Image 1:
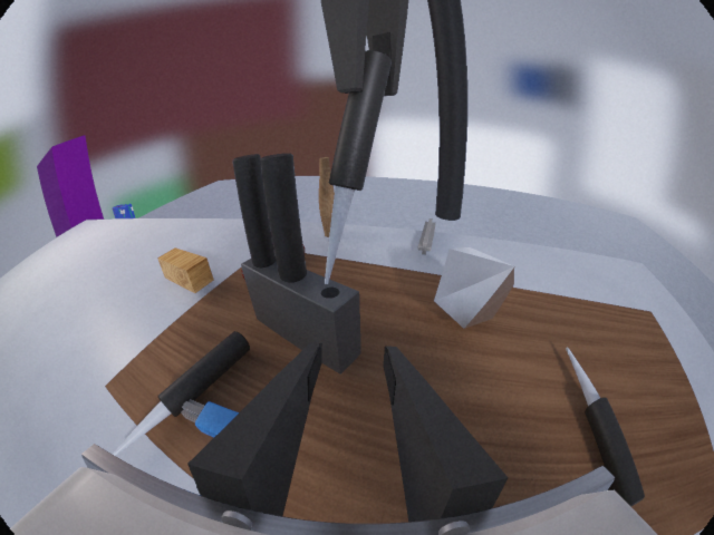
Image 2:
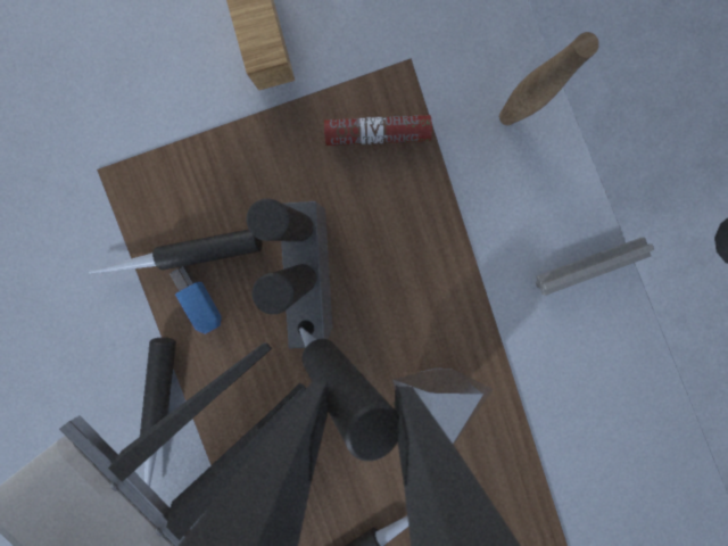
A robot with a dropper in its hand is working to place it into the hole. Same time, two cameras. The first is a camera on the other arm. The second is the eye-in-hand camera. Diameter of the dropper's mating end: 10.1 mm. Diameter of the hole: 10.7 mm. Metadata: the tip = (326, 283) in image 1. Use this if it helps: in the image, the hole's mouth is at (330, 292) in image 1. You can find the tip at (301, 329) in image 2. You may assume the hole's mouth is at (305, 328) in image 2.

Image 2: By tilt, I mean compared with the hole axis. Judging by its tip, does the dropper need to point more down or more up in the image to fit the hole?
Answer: down

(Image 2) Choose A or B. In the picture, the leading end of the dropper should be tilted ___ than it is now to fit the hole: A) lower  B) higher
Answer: A

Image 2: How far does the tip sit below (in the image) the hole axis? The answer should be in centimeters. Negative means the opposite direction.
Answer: -0.1

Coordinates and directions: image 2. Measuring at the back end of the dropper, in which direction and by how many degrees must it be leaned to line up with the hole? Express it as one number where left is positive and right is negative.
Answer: +20°

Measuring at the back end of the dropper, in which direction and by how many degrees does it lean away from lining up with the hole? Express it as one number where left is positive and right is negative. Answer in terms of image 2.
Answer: -20°

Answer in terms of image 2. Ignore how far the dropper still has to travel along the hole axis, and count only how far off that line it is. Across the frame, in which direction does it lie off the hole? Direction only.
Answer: left
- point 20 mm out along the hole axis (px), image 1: (327, 261)
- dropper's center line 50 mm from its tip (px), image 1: (344, 192)
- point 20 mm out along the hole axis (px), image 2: (300, 336)
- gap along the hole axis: 0.7 cm
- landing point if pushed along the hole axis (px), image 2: (303, 327)
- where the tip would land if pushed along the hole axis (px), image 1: (327, 293)

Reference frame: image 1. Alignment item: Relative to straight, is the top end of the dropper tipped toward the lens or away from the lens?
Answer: The top end is tipped 12° away from the lens.

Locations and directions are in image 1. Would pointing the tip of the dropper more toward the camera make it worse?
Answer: Yes
